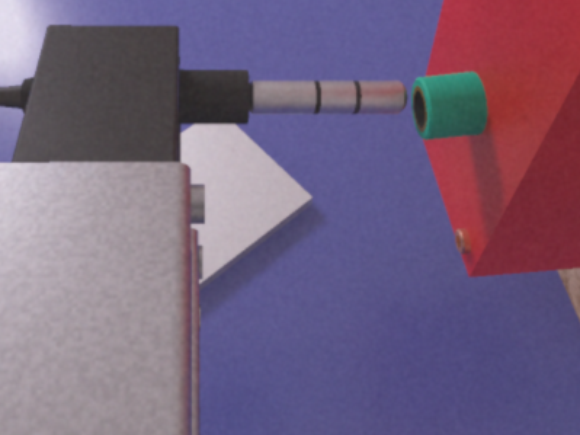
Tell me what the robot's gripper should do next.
Tilt the grasped audio plug's rear end 6.1° toward the bottom of the picture and 6.6° further from the camera, pivoting on its tip. Move the grasped audio plug 2.5 mm toward the bottom of the picture and 3.6 mm nearer to the camera. Then slide it straight in.
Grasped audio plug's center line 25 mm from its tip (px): (273, 97)
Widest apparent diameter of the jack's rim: 38 px
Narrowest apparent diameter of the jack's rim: 11 px
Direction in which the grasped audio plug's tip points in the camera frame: [1.00, 0.00, 0.04]
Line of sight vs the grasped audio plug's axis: 69.4°
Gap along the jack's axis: 1.9 mm
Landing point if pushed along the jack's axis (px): (412, 96)
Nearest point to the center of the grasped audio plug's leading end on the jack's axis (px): (409, 110)
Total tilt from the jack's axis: 8.9°
